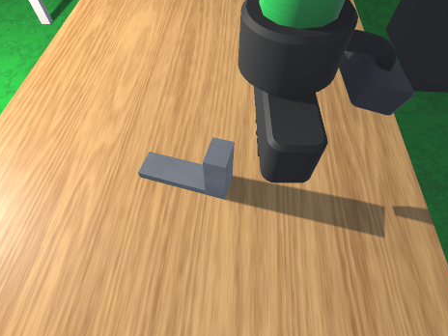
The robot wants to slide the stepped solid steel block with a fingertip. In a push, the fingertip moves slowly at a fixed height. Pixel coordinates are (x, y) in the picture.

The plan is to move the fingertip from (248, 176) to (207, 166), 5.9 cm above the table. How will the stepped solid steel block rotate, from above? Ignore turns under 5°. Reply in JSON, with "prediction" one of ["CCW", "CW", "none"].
{"prediction": "CW"}
